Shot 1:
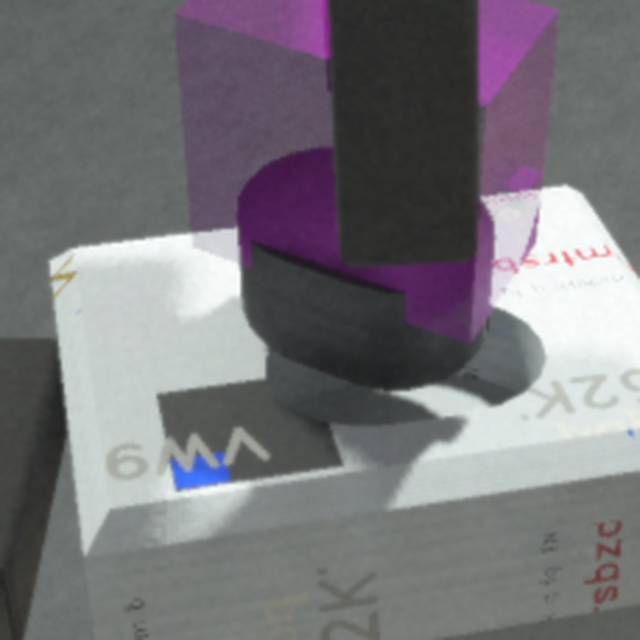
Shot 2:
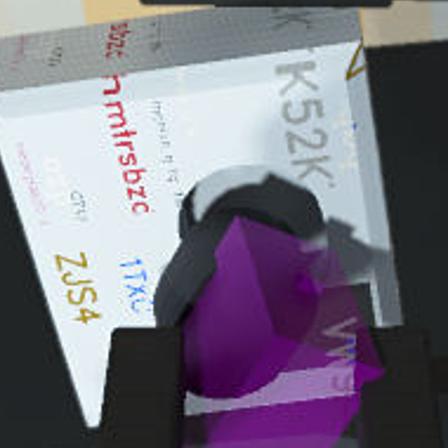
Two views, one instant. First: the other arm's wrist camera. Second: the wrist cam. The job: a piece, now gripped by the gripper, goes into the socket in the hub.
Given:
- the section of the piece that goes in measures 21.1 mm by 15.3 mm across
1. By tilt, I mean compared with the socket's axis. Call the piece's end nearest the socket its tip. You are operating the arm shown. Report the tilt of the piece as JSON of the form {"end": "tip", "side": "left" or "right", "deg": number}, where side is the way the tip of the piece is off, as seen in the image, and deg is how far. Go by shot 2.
{"end": "tip", "side": "left", "deg": 11}
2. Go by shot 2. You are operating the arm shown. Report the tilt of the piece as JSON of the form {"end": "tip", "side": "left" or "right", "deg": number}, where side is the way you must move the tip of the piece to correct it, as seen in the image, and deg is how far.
{"end": "tip", "side": "right", "deg": 11}
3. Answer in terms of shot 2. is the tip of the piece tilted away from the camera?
yes
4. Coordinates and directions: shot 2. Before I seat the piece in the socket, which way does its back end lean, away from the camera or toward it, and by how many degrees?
Toward the camera, by 2 degrees.
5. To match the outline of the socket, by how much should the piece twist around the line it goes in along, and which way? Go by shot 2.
Anticlockwise, 39°.
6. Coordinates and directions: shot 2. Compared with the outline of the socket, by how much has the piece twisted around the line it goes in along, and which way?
Clockwise, 39°.
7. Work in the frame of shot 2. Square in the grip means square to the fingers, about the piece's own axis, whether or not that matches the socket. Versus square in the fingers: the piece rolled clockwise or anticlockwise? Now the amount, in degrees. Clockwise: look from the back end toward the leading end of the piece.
29° clockwise
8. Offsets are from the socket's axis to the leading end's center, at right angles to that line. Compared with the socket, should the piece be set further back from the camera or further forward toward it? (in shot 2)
Further forward
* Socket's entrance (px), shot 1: [405, 358]
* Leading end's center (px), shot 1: [364, 317]
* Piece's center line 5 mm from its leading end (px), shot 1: [364, 273]
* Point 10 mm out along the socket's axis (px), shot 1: [403, 254]
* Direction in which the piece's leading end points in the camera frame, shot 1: [-0.01, 0.74, 0.67]
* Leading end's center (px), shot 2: [225, 275]
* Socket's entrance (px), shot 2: [254, 245]
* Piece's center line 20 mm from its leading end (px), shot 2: [255, 378]
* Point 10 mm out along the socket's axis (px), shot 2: [254, 295]
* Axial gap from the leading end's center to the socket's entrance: 1.9 mm
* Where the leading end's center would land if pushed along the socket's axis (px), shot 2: [225, 266]
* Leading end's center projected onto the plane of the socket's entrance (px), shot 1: [364, 336]
